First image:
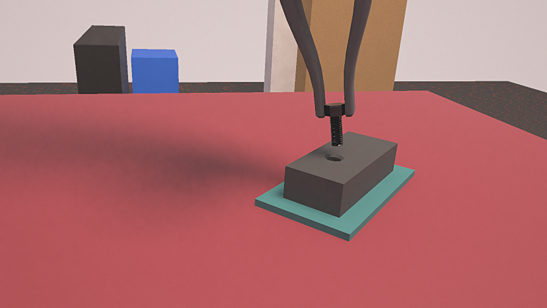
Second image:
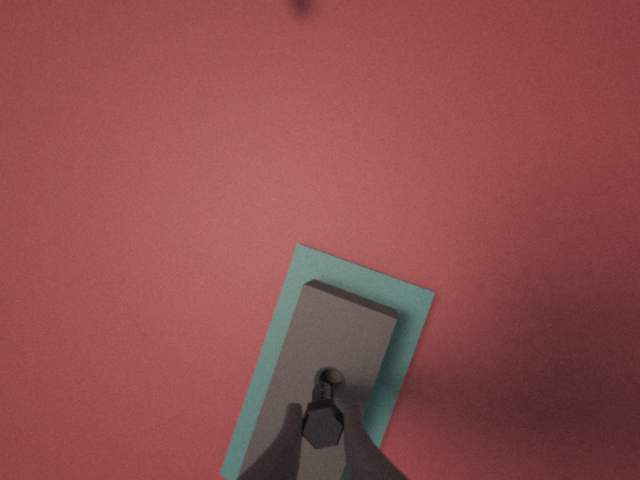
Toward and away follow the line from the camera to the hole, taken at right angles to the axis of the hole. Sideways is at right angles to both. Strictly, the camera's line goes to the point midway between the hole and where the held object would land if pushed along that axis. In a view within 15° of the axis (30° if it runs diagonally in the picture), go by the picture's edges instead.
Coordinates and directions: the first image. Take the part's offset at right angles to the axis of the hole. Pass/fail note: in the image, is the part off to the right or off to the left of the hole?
Off to the right

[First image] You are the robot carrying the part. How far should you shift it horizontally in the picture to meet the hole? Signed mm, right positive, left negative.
-1.2 mm

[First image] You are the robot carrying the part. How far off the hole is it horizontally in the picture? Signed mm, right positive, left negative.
+1.2 mm

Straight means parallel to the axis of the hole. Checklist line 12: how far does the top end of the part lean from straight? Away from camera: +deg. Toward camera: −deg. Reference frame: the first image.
5°

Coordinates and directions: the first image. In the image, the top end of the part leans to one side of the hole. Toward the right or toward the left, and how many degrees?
Toward the left, 10°

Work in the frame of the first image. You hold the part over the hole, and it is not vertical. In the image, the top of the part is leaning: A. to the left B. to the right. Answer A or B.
A
